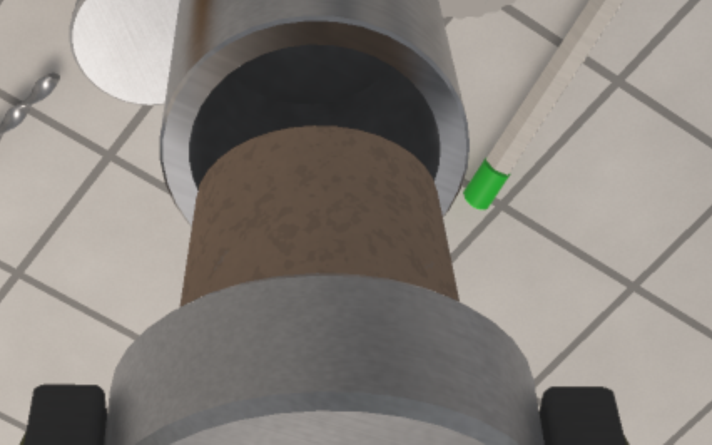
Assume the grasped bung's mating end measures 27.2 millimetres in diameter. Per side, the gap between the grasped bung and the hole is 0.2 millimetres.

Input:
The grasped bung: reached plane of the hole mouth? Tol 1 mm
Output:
No
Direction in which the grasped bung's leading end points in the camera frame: [0.00, -0.64, 0.77]
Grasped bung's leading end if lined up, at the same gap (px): (316, 208)
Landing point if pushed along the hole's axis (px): (314, 154)
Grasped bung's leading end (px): (317, 208)
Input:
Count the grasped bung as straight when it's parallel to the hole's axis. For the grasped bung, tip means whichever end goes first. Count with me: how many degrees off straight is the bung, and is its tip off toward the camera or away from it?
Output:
15 degrees, toward the camera.
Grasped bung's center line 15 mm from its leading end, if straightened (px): (321, 305)
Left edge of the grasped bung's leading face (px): (196, 211)
